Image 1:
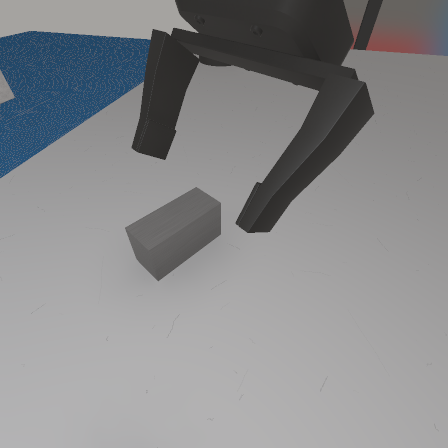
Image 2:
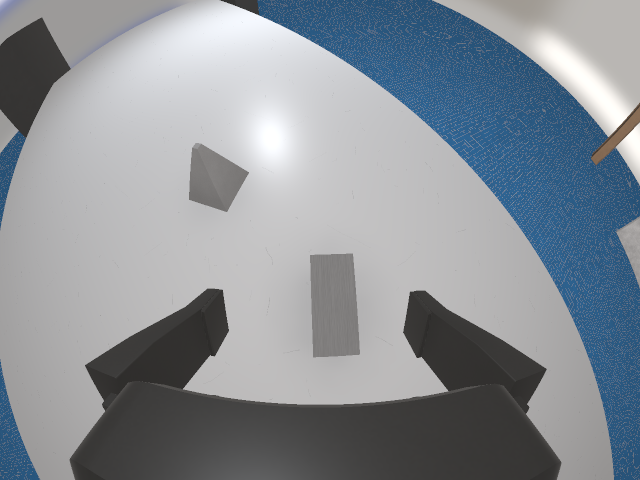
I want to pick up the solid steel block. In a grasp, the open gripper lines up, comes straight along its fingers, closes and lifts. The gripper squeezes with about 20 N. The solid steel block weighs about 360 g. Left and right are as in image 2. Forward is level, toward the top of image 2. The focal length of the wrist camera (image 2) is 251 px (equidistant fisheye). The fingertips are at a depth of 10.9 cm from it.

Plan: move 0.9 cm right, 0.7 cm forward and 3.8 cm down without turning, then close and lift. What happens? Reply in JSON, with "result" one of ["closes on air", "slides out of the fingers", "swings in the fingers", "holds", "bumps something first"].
{"result": "holds"}

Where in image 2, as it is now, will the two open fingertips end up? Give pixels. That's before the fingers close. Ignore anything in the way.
[261, 307] and [398, 307]
